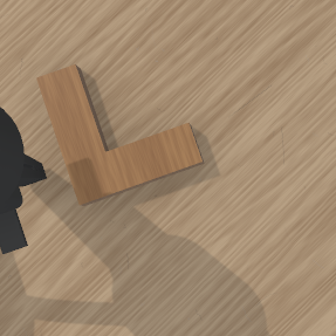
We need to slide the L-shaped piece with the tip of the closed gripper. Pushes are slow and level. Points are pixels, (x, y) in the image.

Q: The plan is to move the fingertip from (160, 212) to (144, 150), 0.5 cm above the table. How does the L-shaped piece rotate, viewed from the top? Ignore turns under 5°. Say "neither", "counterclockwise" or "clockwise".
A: counterclockwise
